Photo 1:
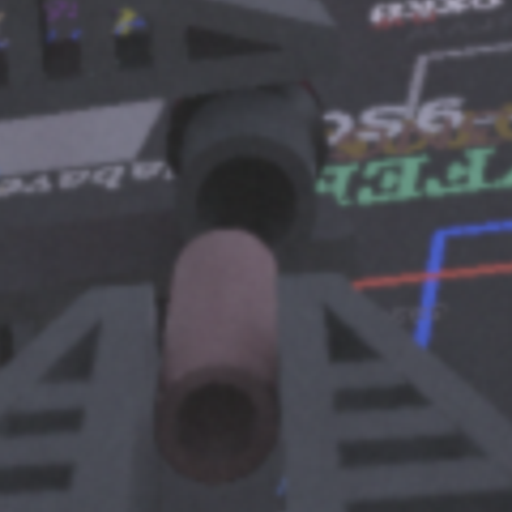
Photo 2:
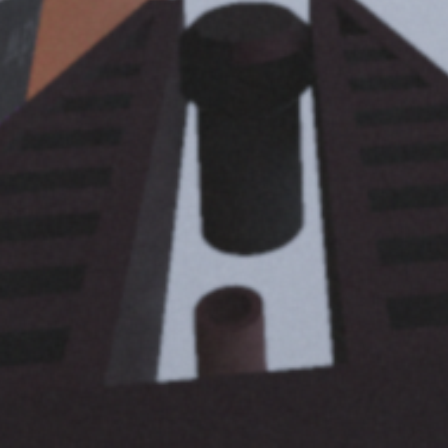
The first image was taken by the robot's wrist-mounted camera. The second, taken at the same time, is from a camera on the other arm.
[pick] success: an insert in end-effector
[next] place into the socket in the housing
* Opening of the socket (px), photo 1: [246, 205]
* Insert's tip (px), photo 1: [225, 280]
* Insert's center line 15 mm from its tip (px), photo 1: [220, 356]
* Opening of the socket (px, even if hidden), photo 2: [252, 223]
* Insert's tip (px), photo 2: [228, 308]
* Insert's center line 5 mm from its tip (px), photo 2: [230, 349]
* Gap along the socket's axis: 9 mm
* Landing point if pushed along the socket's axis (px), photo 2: [225, 235]
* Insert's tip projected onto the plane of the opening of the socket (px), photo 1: [227, 242]
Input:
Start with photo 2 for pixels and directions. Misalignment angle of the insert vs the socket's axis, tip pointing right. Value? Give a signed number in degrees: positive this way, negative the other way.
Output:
-1
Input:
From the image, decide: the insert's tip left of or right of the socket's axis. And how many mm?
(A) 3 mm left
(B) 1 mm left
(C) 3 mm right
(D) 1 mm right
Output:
A
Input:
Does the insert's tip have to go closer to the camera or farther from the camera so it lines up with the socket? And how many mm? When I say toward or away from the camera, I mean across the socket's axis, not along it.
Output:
2 mm farther
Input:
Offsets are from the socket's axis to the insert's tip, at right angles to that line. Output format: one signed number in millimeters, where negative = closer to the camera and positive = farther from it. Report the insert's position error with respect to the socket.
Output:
-2
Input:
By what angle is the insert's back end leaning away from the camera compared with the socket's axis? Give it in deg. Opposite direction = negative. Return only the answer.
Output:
0
